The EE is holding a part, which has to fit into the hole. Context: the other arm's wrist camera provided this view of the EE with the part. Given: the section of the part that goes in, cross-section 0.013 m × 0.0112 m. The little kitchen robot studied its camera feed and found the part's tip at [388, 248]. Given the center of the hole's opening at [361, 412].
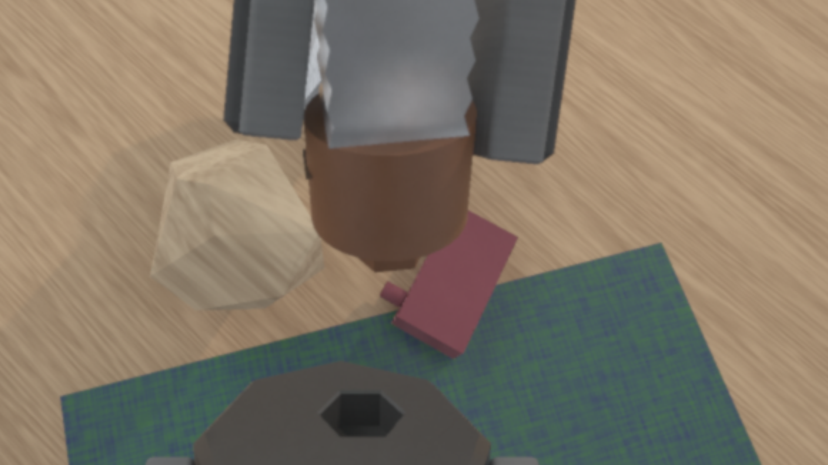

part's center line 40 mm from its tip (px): [389, 11]
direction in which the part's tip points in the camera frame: [0.04, 0.80, 0.59]
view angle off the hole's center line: 55°
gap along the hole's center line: 31.4 mm
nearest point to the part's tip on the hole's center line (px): [363, 246]
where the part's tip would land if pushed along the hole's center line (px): [384, 415]
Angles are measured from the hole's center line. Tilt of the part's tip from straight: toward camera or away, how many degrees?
Away, 19°
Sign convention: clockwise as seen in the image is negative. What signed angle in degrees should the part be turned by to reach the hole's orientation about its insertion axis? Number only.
-6
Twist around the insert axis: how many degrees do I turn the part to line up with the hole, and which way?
6°, clockwise
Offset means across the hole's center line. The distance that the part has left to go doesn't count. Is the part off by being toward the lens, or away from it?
Toward the lens, 0.7 mm.
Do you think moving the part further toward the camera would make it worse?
Yes
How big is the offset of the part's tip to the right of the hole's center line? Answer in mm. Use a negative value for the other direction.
4.1
